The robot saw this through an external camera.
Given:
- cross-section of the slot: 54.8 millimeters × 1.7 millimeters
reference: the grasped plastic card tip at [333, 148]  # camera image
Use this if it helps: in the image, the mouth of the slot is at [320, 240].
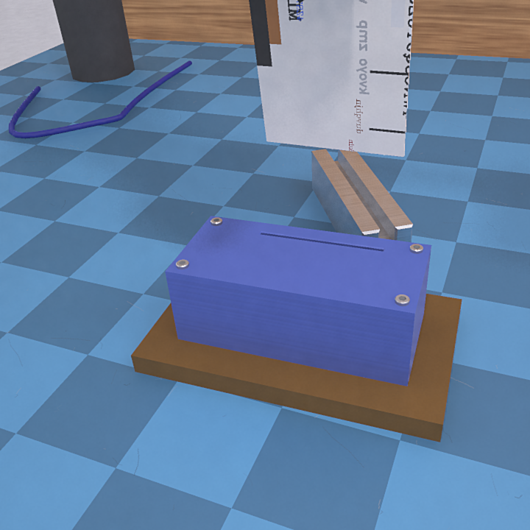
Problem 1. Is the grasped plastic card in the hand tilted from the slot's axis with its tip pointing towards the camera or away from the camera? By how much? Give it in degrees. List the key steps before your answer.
If it were straight, the grasped plastic card would be seen about 66° from end-on
It's seen about 56° from end-on
Its rear end leans 66 - 56 = 10° towards the camera, so its tip points away from the camera
So: 10° away

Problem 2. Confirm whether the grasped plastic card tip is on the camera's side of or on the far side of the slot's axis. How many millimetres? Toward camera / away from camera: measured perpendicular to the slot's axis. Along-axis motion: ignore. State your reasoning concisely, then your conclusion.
Tip at [333, 148], slot at [320, 240]
Gap along the axis ≈ 45.3 mm
Pushed straight in, it lands at [332, 247]
Its miss has a component of 6.7 px towards the camera
Scale that way ≈ 1.27 px/mm
Offset = 6.7 / 1.27 = 5.3 mm
So: 5.3 mm to the camera's side
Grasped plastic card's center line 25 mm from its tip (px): [330, 88]
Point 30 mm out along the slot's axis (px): [319, 178]
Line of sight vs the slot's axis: 57°
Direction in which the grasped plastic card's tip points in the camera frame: [0.11, 0.71, 0.70]
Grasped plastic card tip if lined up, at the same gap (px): [318, 143]
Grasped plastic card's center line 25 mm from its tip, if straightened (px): [333, 83]
